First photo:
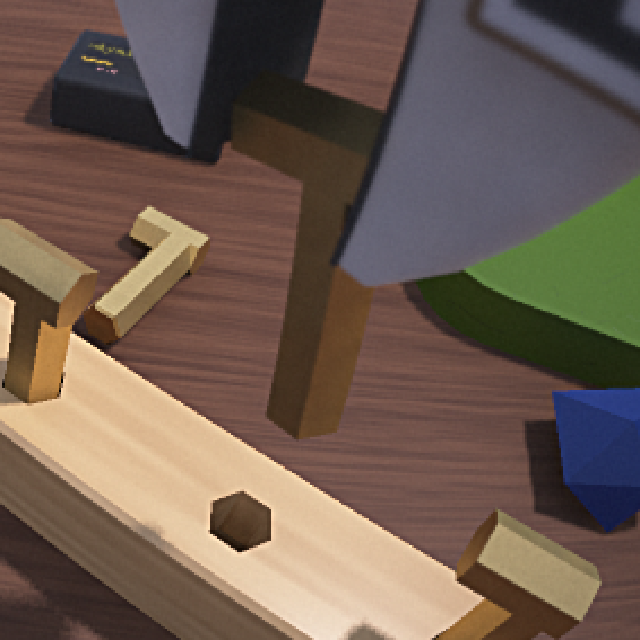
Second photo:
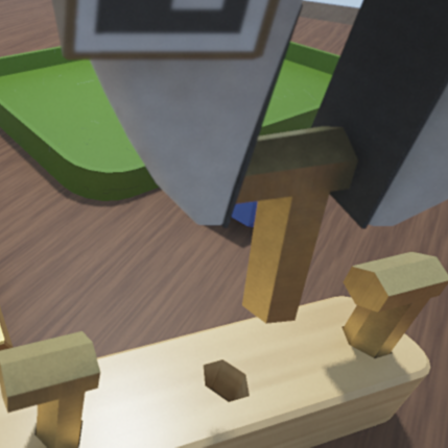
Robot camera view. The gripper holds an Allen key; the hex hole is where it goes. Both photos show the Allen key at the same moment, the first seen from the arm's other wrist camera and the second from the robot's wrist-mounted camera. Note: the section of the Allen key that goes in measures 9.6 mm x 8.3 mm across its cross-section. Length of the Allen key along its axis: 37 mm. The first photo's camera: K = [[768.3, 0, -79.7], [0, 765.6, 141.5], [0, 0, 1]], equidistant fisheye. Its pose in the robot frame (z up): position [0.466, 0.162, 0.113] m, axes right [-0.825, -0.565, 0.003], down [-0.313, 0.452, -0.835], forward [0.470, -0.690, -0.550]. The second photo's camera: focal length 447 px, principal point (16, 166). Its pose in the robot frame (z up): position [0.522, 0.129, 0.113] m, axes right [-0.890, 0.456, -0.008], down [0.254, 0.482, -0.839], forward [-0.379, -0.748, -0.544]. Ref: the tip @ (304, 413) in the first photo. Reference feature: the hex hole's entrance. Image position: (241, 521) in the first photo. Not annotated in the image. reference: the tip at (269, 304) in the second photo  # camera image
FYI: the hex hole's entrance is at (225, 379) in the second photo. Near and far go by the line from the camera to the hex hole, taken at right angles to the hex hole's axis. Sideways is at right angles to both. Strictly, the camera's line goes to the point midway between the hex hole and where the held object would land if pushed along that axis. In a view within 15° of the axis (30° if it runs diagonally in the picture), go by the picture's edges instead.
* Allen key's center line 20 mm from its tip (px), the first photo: (335, 267)
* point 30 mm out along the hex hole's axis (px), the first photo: (321, 386)
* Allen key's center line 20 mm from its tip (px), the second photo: (285, 225)
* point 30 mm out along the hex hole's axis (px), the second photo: (266, 284)
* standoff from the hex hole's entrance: 27.1 mm
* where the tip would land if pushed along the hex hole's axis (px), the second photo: (231, 389)
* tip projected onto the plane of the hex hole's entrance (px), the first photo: (232, 530)

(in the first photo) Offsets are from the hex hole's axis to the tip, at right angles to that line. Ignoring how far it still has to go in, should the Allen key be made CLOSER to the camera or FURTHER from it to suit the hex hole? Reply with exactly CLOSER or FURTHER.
FURTHER

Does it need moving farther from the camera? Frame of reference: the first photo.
Yes.

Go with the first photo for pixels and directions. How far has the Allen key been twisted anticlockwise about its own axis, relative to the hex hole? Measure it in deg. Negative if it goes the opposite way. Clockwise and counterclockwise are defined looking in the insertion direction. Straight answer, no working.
-16

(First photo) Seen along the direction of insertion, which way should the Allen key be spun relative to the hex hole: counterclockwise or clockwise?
It should be spun counterclockwise.

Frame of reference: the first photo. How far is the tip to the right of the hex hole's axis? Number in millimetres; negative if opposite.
-0.3

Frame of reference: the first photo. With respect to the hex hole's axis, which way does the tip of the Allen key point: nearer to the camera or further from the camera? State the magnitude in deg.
1° nearer

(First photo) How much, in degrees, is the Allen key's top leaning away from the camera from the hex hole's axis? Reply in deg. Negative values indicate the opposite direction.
1

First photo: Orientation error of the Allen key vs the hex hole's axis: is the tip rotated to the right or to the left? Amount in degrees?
11° right

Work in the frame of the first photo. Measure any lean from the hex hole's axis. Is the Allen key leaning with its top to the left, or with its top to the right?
Top to the left
